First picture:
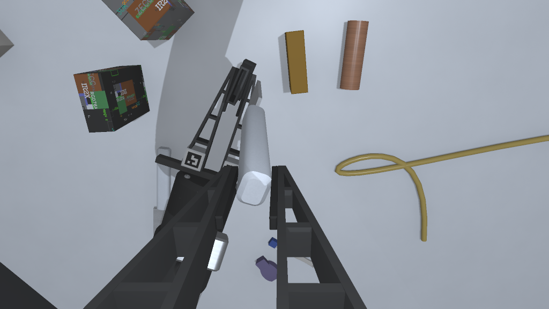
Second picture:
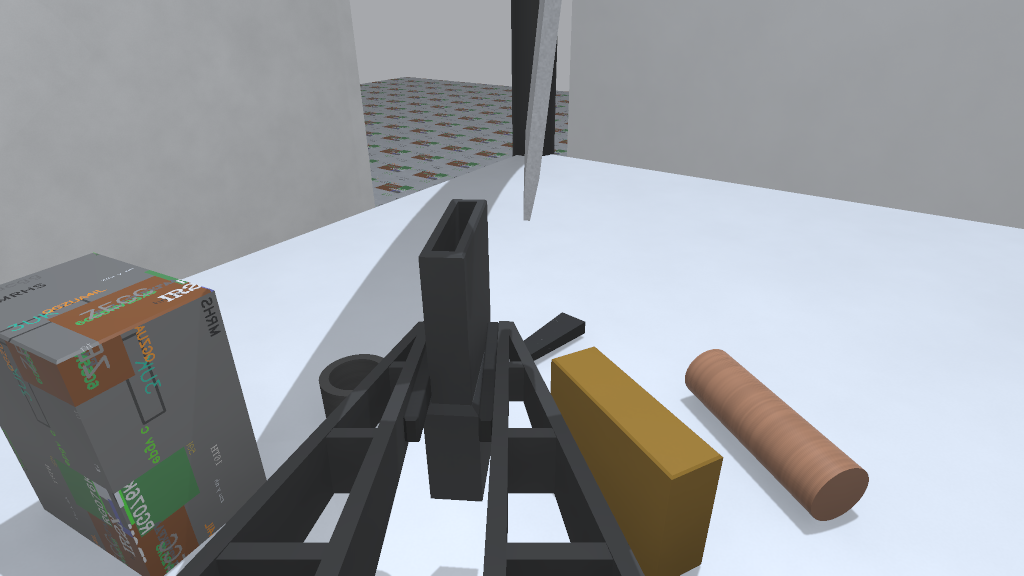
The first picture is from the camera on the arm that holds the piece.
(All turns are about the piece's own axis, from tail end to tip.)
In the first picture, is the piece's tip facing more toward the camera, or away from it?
away
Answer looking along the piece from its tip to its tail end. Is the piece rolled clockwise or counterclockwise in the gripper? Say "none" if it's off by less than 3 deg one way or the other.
counterclockwise
